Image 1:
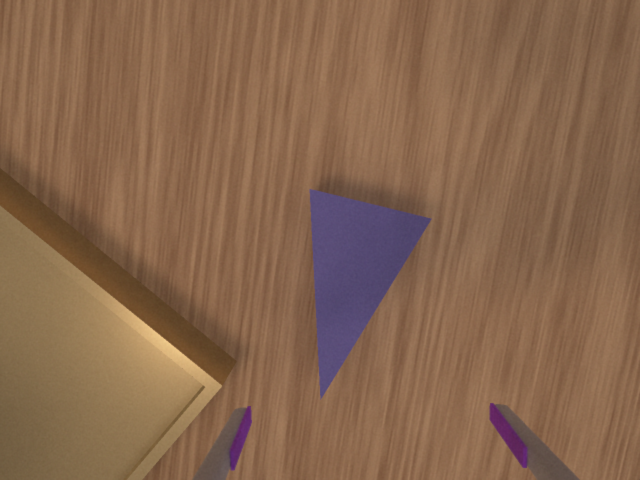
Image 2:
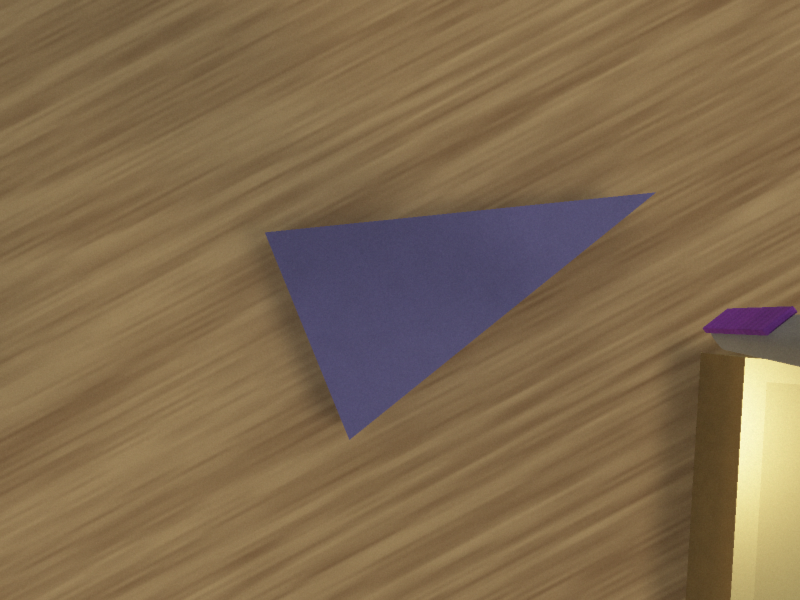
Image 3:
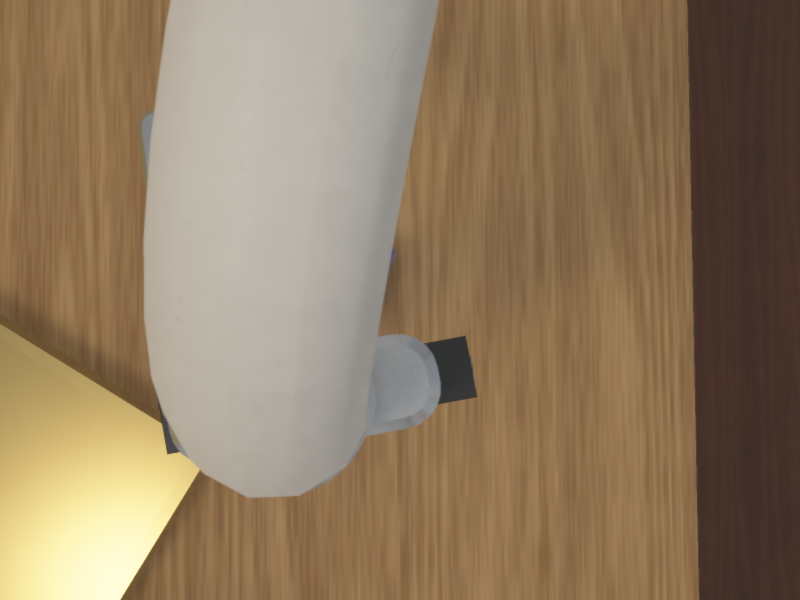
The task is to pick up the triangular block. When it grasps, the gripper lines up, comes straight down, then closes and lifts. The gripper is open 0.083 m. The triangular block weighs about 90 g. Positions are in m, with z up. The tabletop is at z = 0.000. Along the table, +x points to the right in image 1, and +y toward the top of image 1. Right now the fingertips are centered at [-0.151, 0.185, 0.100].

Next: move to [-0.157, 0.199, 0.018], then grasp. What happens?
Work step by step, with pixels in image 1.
Open fingertips: [270, 311] and [423, 308]
Their height above the table: 0.018 m
Way in: clear.
The fingers overlap it by 0.013 m from their tips.
Width at the pads: 0.029 m
Once gripped, the pads press on it about 15° from head-on.
Weight: about 90 g
Center of mass: [352, 266], 0.024 m horizontally from the middle of where it's gripped
The pads can hold that.
Answer: It's held firmly, and lifts cleanly.

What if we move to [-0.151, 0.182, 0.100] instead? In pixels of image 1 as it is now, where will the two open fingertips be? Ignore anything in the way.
[253, 421] and [490, 418]
